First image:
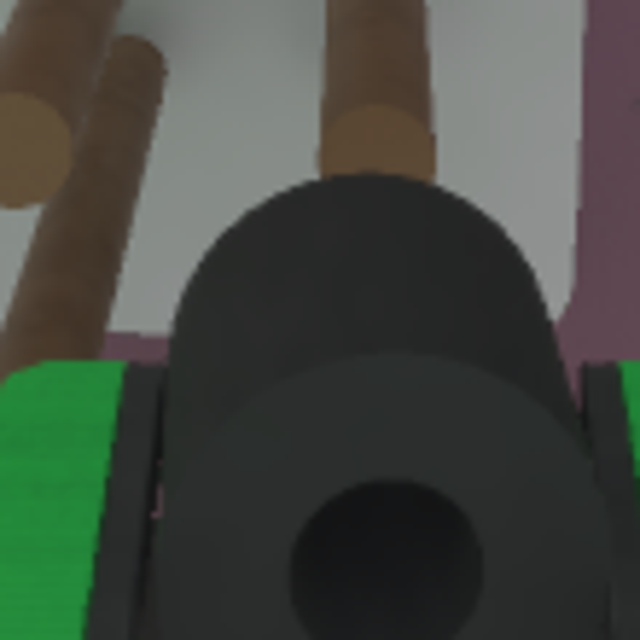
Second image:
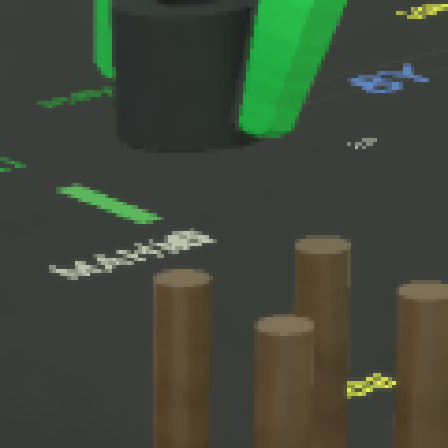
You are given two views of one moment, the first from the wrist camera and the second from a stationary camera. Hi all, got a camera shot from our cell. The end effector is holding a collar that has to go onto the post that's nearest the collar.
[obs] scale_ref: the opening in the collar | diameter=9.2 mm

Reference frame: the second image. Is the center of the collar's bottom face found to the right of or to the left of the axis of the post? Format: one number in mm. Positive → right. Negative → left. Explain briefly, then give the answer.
Leading end at [195, 133], post at [182, 278]
Gap along the axis ≈ 20.3 mm
Pushed straight on, it lands at [194, 277]
Its miss has a component of 12.6 px right
Scale that way ≈ 7.27 px/mm
Offset = 12.6 / 7.27 = 1.7 mm
=> 1.7
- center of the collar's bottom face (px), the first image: [360, 356]
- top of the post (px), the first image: [377, 163]
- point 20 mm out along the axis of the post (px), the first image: [378, 329]
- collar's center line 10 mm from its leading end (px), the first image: [373, 466]
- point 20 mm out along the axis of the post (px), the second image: [182, 136]
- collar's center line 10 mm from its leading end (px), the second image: [192, 59]
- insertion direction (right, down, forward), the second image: [0.02, 0.87, 0.49]
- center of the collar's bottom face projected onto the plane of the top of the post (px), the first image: [362, 183]
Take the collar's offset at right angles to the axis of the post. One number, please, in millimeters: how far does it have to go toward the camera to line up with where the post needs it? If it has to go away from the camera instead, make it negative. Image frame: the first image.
+1.4 mm
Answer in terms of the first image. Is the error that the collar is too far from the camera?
Yes
